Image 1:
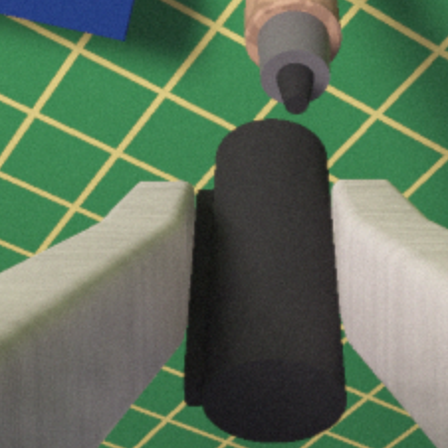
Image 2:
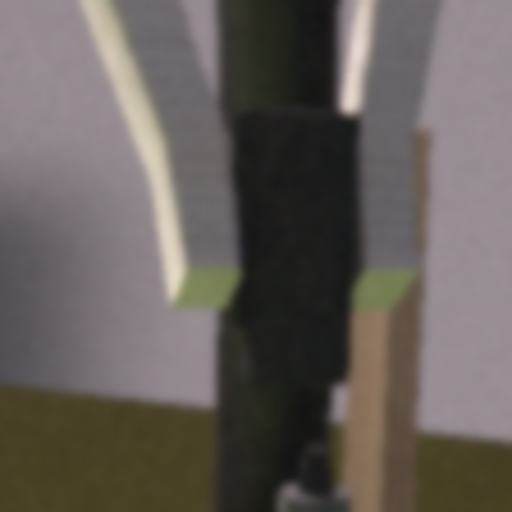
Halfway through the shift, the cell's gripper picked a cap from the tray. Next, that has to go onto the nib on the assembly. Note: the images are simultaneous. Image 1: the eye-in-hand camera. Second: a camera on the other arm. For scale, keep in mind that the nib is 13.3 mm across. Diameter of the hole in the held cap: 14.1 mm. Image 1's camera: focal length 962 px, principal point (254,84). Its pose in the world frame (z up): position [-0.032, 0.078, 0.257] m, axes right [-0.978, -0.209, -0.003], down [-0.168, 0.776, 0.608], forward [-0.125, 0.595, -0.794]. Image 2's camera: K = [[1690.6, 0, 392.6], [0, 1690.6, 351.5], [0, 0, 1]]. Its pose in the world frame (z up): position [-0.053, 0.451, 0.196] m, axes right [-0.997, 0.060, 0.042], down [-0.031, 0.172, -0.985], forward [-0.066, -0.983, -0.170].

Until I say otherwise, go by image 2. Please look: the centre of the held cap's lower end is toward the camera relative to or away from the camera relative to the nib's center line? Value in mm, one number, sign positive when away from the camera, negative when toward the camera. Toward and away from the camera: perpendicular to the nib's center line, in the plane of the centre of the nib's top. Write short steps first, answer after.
Image 2: leading end at (296,379), nib at (317,448)
Image 1: leading end at (271,160), nib at (296,105)
Let g be the gap along the axis, d the offset away from image 2's camera, and s the offset to the right in image 2
s ≈ -3.9 mm
In image 2 it looks 11.3 mm out along the axis: 0.97 g + 0.23 d = 11.3
In image 1 it looks 8.5 mm out along the axis: 0.63 g - 0.75 d + 0.23 s = 8.5
Solving: g = 12.2 mm, d = -2.3 mm
Answer: -2.3
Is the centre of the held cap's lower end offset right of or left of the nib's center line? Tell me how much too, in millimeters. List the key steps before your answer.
Leading end at (296,379), nib at (317,448)
Gap along the axis ≈ 12.2 mm
Pushed straight on, it lands at (294,451)
Its miss has a component of 23.5 px left
Scale that way ≈ 6.01 px/mm
Offset = 23.5 / 6.01 = 3.9 mm
Answer: Left, 3.9 mm
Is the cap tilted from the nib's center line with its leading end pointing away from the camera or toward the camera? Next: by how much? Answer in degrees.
Away, 1°
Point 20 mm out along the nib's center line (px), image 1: (300,188)
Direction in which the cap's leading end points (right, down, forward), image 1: [0.01, -0.62, 0.79]
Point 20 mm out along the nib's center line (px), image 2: (322,330)
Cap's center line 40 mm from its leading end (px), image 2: (304,134)
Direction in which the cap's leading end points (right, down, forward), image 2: [-0.04, 0.98, 0.18]
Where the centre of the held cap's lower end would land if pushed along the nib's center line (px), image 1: (270,111)
